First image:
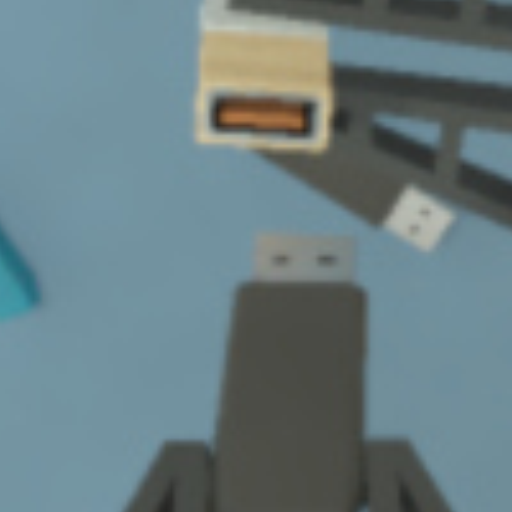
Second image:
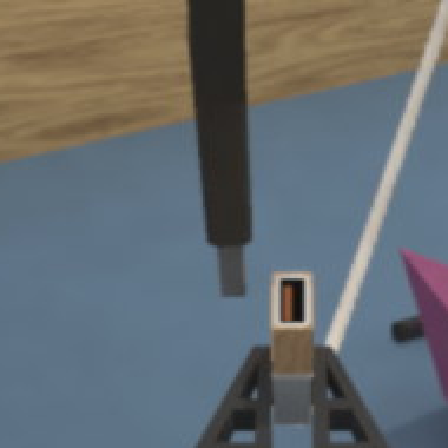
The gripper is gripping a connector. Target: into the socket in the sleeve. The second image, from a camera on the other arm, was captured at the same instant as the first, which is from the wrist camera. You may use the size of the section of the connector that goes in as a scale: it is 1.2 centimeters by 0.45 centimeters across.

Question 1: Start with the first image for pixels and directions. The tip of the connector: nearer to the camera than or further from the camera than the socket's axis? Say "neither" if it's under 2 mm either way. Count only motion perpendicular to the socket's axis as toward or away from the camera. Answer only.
further

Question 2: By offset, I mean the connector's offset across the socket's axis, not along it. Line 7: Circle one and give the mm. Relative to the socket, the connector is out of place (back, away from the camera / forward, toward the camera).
Back, away from the camera, 11.3 mm

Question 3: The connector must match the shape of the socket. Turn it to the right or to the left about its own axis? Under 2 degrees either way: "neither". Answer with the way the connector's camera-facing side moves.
right

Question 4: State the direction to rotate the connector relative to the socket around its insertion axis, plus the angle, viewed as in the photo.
clockwise, 5°

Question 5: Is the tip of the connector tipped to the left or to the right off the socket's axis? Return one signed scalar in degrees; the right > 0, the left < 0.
4

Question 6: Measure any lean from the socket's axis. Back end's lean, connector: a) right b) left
b
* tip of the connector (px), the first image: x=306, y=249
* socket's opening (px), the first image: x=263, y=116
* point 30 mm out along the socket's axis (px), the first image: x=262, y=256
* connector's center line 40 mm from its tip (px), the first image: x=287, y=465
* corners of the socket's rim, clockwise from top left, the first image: x=211, y=93, x=317, y=100, x=313, y=138, x=209, y=131
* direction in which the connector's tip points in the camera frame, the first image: [0.04, -0.67, 0.74]
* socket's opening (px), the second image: x=292, y=300
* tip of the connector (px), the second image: x=232, y=276
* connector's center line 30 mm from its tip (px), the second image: x=222, y=122
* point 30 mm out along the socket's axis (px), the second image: x=292, y=171
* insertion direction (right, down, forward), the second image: [0.00, 0.64, 0.77]
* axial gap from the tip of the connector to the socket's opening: 11.7 mm
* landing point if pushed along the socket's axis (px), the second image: x=236, y=321
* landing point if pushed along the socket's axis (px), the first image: x=304, y=196

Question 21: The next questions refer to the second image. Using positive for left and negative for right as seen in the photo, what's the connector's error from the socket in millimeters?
+11.1 mm
